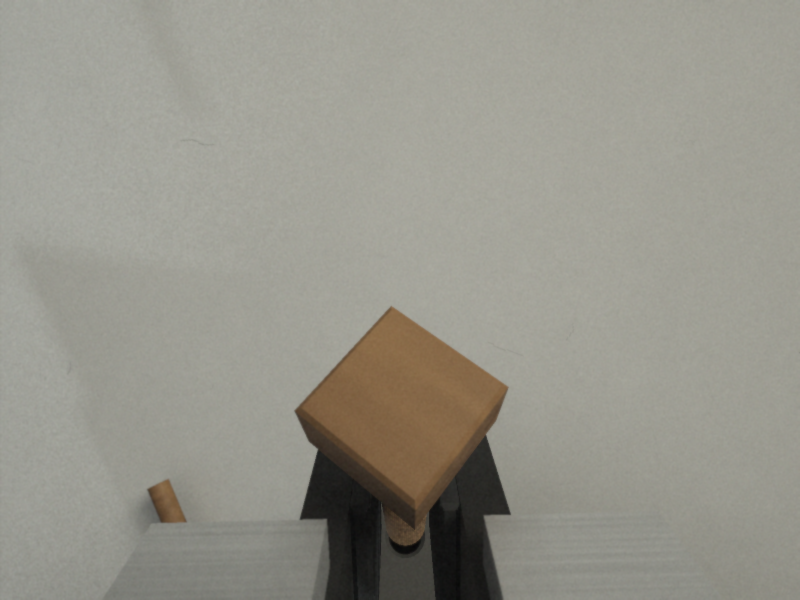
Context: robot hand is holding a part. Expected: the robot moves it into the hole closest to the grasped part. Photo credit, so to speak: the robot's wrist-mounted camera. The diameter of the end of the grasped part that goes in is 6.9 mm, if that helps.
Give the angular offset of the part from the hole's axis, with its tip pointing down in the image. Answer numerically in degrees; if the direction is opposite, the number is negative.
5
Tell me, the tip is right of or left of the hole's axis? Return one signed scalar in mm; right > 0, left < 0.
0
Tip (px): x=405, y=524
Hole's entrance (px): x=405, y=536
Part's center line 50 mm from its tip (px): x=403, y=436
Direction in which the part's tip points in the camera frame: [0.01, 0.50, 0.86]
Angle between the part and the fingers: 44°
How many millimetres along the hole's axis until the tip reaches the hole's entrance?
Can't tell exactly from nearly end-on: roughly 27 to 43 mm. A look from the side would settle it.
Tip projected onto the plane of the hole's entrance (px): x=405, y=537
